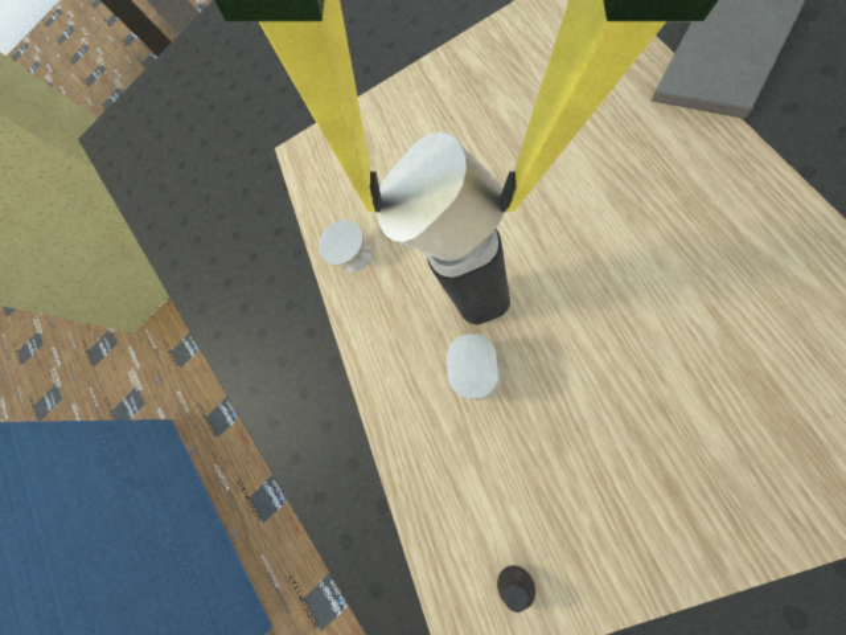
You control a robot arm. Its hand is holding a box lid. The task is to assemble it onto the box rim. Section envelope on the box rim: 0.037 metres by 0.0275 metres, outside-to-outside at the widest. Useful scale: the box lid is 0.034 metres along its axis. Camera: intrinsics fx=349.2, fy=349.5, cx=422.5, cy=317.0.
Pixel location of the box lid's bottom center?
[462, 217]

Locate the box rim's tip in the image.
[459, 239]

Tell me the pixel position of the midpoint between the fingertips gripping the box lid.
[440, 205]

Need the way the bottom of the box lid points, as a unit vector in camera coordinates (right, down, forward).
[0.60, 0.10, 0.80]

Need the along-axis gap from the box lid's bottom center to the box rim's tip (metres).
0.018

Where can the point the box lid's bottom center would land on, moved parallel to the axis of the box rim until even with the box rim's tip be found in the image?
[468, 235]

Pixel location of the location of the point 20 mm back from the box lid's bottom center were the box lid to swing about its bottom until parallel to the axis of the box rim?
[453, 191]

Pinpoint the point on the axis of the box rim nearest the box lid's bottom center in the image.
[452, 221]

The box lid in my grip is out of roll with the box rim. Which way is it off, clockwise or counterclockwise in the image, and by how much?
Counterclockwise, by 7°.

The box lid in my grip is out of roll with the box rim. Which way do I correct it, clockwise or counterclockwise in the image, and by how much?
Clockwise, by 7°.

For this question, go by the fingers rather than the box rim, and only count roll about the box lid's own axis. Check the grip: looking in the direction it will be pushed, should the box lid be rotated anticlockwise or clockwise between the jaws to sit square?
It should be rotated clockwise between the jaws.

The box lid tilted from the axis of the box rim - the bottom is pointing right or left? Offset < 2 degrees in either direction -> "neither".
Right

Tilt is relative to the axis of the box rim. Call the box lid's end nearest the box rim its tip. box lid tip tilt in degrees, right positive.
22

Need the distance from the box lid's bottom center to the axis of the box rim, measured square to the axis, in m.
0.005
